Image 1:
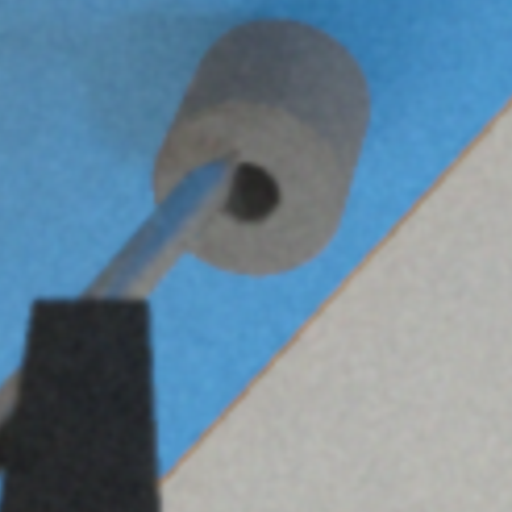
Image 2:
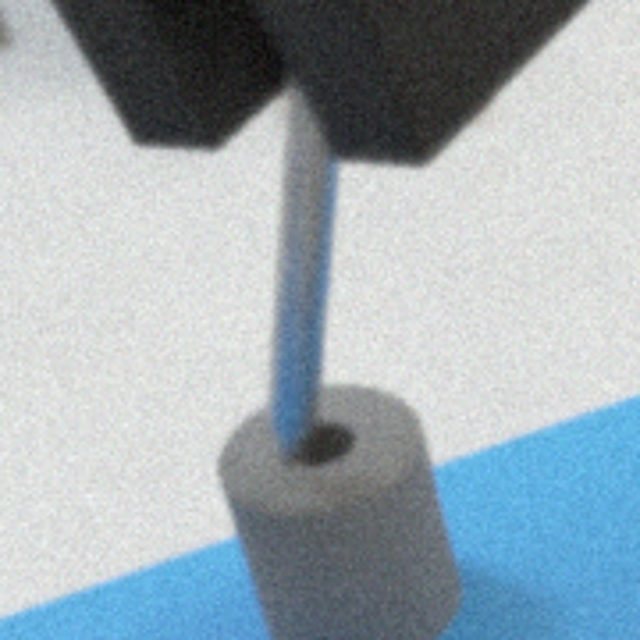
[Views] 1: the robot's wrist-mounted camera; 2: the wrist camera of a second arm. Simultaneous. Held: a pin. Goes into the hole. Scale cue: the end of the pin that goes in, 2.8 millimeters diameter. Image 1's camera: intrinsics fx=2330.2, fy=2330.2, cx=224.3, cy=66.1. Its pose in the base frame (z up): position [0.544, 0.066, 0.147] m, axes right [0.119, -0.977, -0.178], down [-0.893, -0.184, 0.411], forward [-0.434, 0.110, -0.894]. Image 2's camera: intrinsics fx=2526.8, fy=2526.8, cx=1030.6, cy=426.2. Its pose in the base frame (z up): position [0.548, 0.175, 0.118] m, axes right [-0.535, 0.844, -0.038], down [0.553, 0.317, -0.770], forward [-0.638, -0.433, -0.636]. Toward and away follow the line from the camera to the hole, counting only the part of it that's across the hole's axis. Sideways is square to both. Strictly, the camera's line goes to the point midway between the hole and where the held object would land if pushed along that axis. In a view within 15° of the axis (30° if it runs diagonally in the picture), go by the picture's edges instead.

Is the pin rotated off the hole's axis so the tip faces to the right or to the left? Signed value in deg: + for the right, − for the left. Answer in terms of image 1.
13

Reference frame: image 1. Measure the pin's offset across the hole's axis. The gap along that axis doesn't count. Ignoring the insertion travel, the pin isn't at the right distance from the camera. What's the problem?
It's too close to the camera.

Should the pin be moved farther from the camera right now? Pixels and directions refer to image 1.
Yes

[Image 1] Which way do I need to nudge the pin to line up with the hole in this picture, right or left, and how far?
Right, 1.4 mm

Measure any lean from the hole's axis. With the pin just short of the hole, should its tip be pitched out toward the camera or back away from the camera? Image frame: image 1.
Back away from the camera

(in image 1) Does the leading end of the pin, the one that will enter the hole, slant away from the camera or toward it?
toward
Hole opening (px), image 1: x=246, y=193
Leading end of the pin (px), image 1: x=236, y=152
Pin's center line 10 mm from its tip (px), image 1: x=159, y=242
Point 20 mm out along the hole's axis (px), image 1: x=180, y=373
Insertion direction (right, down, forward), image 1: [0.18, -0.41, 0.89]
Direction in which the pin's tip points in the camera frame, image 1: [0.43, -0.47, 0.77]
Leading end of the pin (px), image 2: x=288, y=466
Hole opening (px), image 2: x=319, y=443
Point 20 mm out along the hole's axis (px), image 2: x=235, y=147
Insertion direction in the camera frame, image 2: [0.04, 0.77, 0.64]
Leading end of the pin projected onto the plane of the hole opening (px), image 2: x=291, y=477
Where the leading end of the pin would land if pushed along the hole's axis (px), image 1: x=239, y=146

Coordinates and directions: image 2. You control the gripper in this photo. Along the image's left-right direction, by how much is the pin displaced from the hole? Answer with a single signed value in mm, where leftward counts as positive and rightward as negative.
+1.9 mm

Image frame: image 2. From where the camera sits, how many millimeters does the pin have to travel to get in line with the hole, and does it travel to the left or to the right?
1.9 mm, to the right

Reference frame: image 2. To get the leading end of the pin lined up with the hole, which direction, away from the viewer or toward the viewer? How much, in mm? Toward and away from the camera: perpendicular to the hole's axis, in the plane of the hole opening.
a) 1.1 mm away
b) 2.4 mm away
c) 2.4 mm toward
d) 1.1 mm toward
b
